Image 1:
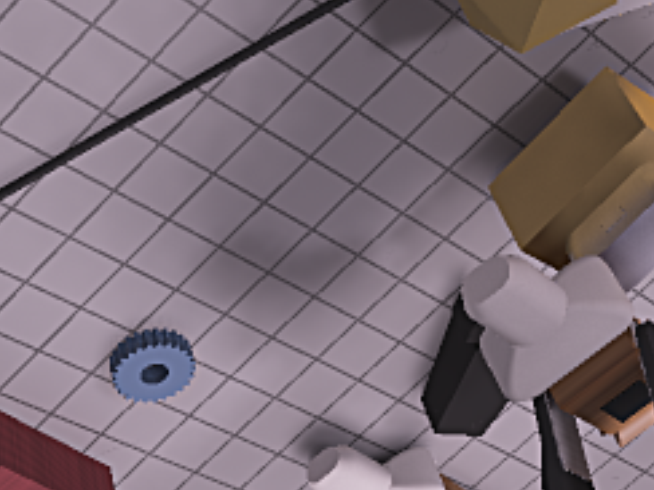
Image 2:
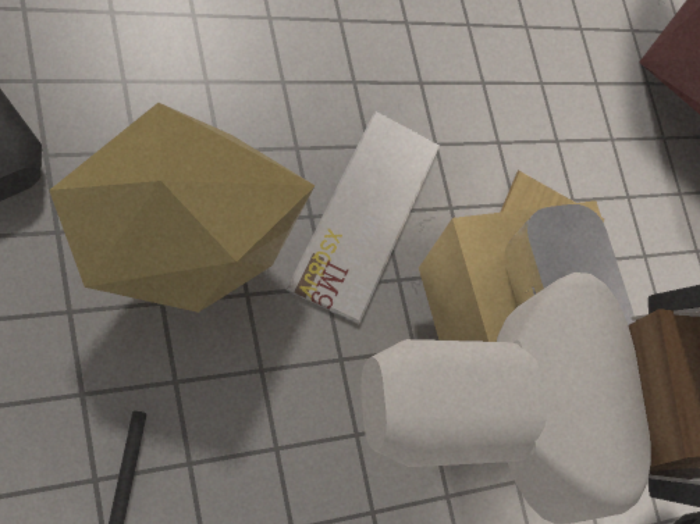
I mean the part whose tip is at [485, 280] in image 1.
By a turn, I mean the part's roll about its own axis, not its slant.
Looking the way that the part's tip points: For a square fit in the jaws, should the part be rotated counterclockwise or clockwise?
Counterclockwise

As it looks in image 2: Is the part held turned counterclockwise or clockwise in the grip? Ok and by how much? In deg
Counterclockwise, 14°

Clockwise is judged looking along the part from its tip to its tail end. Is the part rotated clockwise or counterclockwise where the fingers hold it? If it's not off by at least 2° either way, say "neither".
Counterclockwise

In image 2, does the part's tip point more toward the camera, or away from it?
Toward
